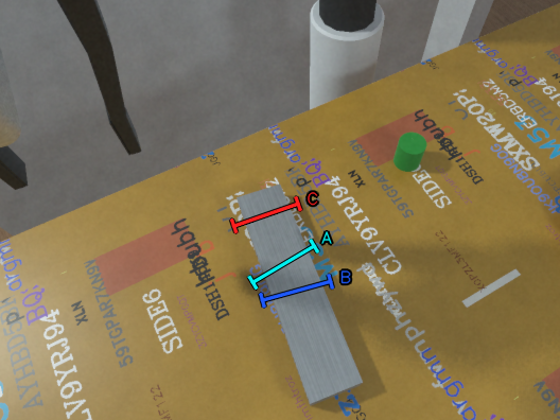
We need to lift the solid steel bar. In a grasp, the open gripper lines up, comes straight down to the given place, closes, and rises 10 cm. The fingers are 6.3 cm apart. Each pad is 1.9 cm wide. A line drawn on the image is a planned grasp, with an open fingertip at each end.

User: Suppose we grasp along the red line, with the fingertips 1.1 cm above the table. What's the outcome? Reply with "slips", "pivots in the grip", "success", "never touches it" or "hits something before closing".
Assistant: pivots in the grip
